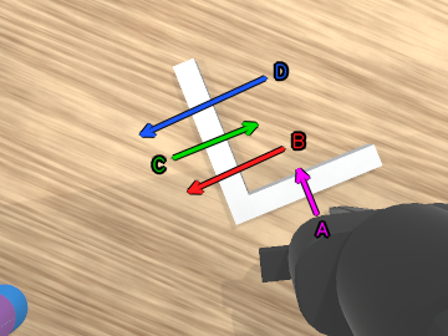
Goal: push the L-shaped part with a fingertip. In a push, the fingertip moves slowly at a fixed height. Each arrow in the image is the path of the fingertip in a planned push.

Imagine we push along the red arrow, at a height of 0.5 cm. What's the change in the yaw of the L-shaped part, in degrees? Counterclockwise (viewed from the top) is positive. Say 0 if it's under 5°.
0
